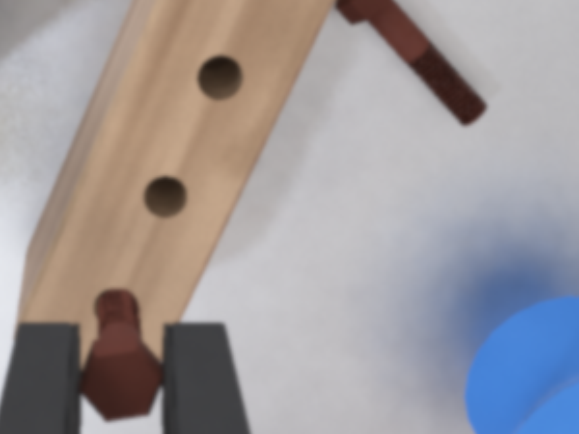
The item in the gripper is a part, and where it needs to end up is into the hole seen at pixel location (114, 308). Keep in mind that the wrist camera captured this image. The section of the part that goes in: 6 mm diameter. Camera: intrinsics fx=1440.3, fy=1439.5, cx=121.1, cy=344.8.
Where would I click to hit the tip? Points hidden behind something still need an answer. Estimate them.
[118, 307]
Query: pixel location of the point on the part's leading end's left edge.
[98, 307]
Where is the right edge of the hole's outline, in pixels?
[136, 307]
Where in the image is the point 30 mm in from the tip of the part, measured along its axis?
[121, 377]
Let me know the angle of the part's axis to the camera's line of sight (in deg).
17 degrees
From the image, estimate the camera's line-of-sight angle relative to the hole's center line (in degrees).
24 degrees
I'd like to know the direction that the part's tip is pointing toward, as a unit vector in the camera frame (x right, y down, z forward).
[-0.01, -0.31, 0.95]
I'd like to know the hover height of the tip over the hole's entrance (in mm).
30 mm
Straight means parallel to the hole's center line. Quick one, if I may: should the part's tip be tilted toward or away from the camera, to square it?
Toward
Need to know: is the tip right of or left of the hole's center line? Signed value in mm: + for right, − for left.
1
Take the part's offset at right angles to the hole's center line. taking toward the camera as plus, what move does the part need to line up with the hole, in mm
-13 mm
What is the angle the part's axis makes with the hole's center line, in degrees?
7 degrees
